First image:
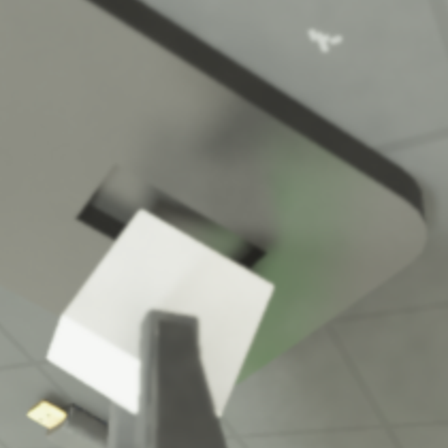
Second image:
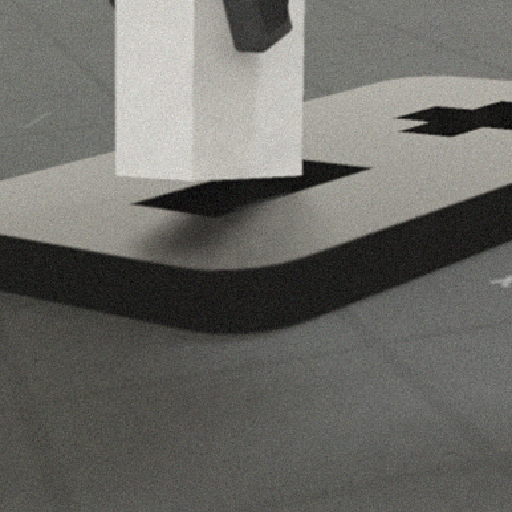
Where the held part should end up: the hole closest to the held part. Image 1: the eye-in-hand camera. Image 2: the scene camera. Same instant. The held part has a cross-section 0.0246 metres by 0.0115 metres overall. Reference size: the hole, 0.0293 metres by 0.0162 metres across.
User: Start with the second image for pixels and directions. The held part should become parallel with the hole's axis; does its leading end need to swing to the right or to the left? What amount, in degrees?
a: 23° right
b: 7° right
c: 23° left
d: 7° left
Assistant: b
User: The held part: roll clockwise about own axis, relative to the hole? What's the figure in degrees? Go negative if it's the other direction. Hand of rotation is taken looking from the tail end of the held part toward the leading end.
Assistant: -12
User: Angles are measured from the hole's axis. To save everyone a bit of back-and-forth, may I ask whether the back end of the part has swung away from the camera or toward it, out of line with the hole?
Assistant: Away
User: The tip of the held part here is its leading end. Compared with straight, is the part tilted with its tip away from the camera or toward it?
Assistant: It's tilted with its tip toward the camera.
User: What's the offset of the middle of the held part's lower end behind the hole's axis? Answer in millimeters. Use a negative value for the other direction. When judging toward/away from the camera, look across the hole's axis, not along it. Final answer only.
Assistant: -3.6
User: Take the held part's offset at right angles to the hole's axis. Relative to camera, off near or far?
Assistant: Near
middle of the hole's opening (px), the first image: [169, 235]
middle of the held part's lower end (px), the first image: [194, 268]
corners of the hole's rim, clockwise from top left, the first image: [114, 163], [268, 253], [216, 298], [74, 218]
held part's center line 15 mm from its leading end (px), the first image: [157, 335]
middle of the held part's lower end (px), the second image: [212, 175]
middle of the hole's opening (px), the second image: [254, 185]
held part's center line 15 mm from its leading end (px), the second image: [213, 58]
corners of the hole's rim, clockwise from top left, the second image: [128, 204], [288, 157], [374, 168], [216, 217]
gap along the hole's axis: 2.6 mm
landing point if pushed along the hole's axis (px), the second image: [214, 195]
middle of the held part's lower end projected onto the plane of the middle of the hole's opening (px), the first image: [198, 256]
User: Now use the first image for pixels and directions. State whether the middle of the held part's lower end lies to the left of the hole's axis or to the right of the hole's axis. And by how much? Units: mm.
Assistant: 5.6 mm right
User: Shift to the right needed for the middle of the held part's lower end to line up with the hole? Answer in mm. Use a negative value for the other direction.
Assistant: -5.6
